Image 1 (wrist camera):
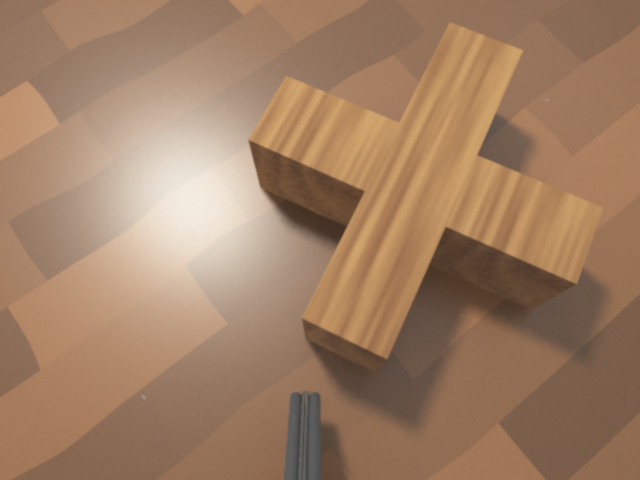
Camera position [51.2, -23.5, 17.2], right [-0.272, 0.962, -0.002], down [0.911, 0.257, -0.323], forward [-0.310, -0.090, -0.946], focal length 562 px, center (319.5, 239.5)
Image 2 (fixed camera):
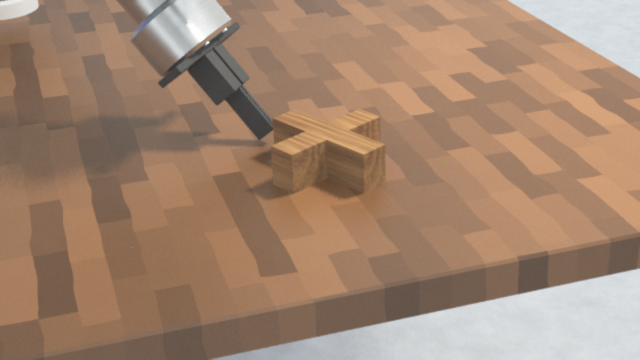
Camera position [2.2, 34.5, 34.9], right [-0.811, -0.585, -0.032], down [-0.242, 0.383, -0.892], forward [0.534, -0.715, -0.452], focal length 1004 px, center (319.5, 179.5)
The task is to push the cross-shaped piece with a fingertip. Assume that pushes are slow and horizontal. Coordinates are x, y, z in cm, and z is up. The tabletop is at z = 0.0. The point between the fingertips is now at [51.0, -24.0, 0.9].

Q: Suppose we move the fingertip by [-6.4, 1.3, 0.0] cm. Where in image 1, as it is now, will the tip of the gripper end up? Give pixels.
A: [403, 221]

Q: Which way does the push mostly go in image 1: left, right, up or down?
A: up

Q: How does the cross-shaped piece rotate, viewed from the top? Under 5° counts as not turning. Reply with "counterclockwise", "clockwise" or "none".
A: none

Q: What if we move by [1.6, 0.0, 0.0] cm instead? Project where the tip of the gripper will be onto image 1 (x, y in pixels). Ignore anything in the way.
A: [289, 479]

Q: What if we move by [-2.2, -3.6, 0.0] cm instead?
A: [209, 309]
